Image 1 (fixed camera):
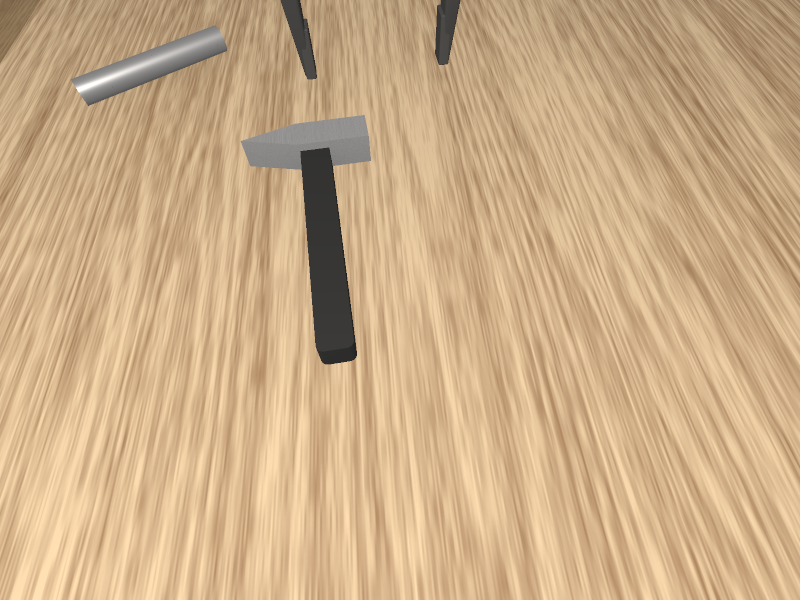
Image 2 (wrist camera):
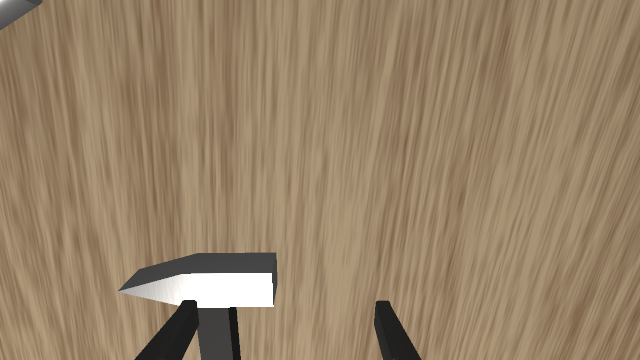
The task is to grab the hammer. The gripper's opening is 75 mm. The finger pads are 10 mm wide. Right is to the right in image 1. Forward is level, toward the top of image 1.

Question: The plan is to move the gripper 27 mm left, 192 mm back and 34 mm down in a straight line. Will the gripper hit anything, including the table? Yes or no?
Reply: No
